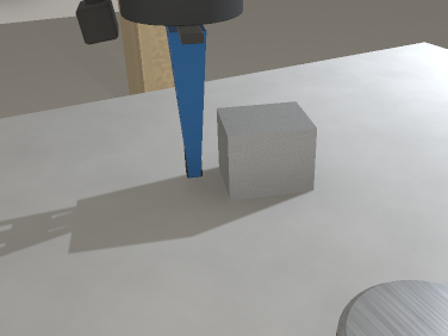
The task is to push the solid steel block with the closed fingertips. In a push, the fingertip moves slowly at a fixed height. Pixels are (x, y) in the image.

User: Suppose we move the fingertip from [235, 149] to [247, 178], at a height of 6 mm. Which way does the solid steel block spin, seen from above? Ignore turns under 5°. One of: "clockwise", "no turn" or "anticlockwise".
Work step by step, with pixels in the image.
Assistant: In the image, it goes mostly down.
The center of mass is at [264, 148]. Projected to the push's height, it's at [264, 171].
The push's line passes left of the center of mass.
Pushing down, left of the center of mass, turns it counterclockwise.
Answer: anticlockwise
